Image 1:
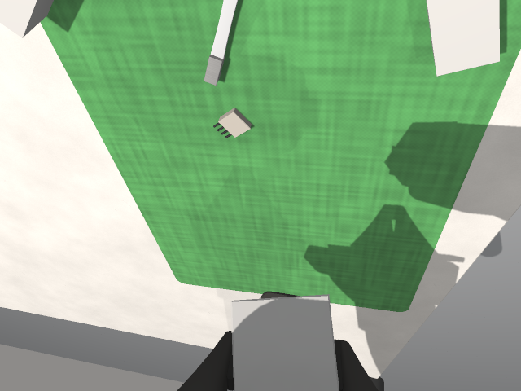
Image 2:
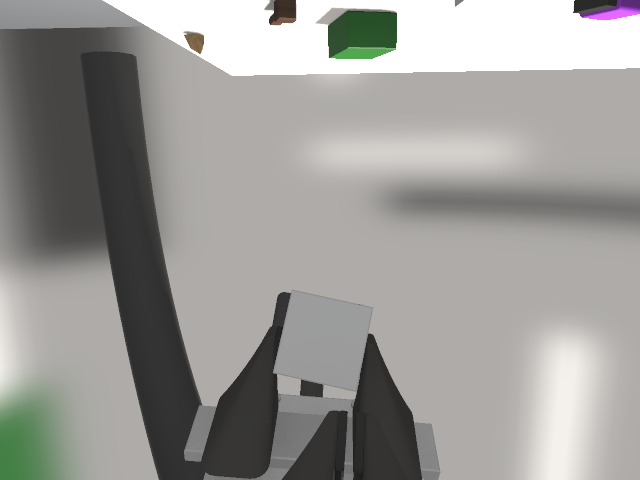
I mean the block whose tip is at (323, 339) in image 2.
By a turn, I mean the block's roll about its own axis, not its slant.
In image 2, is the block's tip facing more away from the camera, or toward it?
toward
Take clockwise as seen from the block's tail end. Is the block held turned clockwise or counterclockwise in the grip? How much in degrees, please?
counterclockwise, 8 degrees
